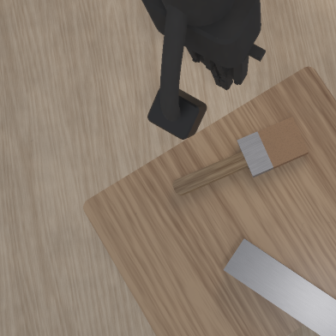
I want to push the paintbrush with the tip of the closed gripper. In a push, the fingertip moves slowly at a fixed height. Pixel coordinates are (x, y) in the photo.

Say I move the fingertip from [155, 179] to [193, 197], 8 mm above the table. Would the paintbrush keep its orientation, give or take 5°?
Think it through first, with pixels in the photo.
In the photo, it goes mostly right.
The center of mass is at [249, 157].
The push's line passes below the center of mass.
Pushing right, below the center of mass, turns it counterclockwise.
Answer: No
